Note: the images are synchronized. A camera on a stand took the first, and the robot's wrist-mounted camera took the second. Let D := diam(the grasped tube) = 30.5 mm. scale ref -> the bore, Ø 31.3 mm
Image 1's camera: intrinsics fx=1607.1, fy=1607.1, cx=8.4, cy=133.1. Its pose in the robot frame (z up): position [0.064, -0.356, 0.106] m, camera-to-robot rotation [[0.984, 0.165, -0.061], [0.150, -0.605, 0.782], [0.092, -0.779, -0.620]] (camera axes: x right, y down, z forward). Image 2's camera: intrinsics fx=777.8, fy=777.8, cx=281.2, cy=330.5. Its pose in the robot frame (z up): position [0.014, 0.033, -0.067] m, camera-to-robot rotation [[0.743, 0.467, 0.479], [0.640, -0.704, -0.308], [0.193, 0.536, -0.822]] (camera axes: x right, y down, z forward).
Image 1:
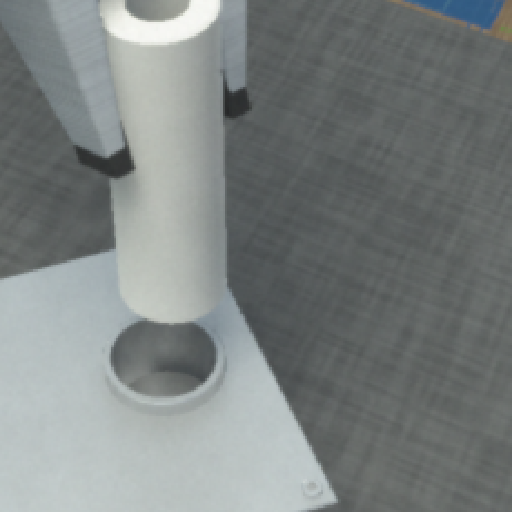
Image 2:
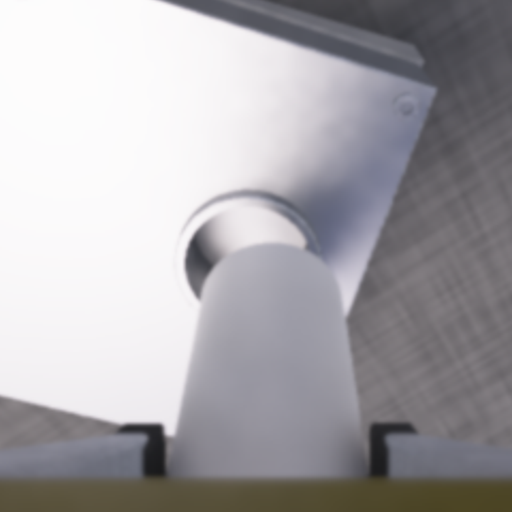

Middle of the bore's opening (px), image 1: (163, 355)
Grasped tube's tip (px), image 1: (172, 283)
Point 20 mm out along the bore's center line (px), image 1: (160, 309)
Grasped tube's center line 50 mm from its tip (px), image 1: (165, 154)
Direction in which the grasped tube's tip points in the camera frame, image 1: [0.10, 0.74, 0.66]
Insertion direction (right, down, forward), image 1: [0.10, 0.74, 0.66]
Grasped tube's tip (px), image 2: (271, 307)
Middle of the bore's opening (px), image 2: (247, 267)
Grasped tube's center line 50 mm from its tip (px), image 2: (268, 456)
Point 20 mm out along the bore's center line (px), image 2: (244, 305)
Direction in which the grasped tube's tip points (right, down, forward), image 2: [0.00, -0.49, 0.87]
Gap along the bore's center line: 25 mm
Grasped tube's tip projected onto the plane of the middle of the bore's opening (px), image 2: (272, 258)
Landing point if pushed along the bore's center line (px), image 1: (175, 341)
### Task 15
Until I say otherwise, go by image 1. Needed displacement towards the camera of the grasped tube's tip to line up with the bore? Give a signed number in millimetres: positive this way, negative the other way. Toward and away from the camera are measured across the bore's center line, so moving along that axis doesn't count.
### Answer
5
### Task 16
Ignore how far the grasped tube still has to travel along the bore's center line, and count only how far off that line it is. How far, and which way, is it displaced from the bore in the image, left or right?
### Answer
4 mm right
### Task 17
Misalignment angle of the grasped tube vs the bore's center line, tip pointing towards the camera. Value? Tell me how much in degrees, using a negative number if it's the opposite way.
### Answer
0.0
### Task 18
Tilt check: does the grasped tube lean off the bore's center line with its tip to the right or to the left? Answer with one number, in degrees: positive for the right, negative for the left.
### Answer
0.0
